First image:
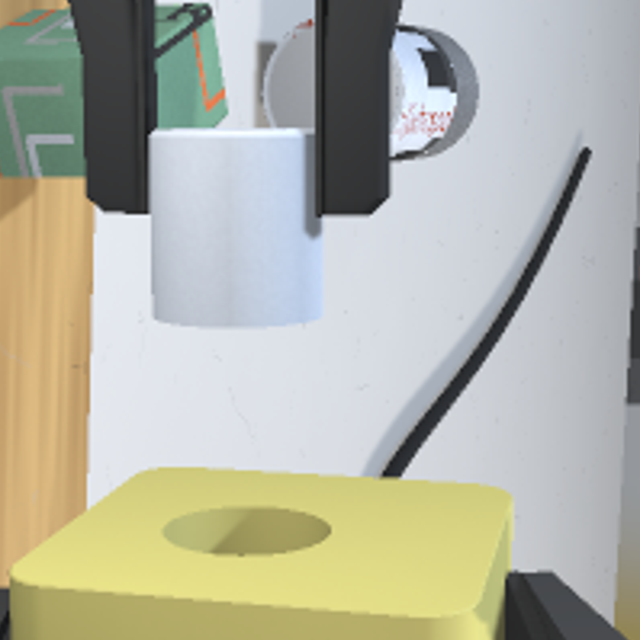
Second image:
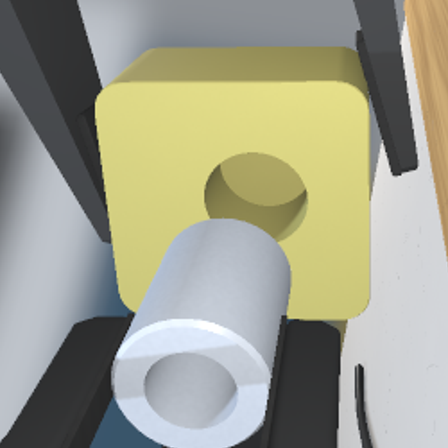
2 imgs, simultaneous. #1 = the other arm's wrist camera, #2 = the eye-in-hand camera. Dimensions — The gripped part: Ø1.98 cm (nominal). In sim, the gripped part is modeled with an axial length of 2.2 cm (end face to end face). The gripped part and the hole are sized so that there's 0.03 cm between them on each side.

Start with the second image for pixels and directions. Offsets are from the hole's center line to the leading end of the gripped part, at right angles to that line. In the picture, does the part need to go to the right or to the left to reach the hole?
It needs to go to the right.

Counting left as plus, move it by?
-0.9 mm

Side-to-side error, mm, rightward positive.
-0.9 mm

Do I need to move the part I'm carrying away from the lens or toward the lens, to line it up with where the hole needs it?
I need to move it away from the lens.

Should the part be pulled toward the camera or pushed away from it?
pushed
